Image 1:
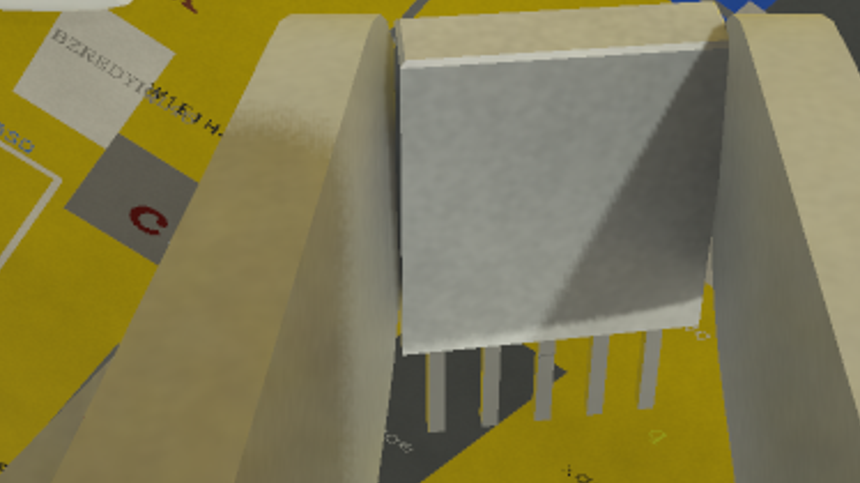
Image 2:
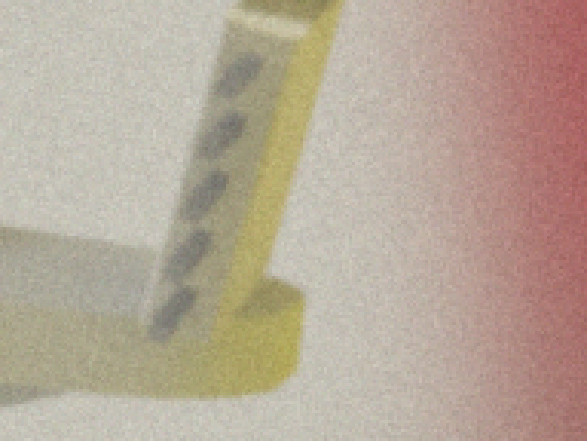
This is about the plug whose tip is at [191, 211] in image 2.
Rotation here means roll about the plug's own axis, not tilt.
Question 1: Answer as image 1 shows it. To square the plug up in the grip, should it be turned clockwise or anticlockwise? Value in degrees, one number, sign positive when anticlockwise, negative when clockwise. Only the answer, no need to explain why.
-10.0
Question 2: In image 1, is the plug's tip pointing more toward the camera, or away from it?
Away
